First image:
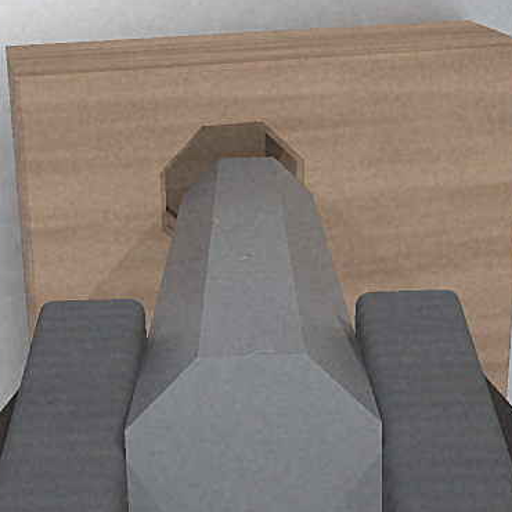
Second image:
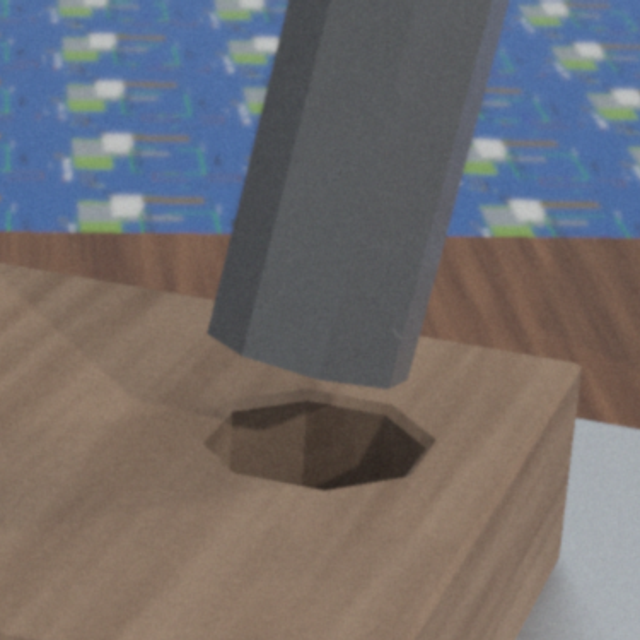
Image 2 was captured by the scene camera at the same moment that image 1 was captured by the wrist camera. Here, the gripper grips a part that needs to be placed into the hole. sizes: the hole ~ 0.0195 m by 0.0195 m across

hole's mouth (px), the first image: [233, 194]
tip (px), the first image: [248, 221]
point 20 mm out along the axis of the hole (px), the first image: [271, 243]
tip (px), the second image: [307, 356]
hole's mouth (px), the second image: [315, 437]
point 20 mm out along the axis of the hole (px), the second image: [328, 236]
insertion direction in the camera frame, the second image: [-0.05, 0.89, 0.44]
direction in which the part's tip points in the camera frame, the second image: [-0.24, 0.94, 0.25]
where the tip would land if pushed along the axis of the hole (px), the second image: [303, 435]
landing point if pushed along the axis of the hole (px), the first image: [233, 202]
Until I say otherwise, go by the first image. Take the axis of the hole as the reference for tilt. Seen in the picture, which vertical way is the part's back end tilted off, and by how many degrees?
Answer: Up, 6.9°
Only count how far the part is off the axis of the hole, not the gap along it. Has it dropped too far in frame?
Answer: Yes
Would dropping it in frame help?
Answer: No
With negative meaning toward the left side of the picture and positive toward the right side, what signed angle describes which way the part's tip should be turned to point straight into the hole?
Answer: -14.3°
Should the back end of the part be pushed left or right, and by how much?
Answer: Right, 14.3°
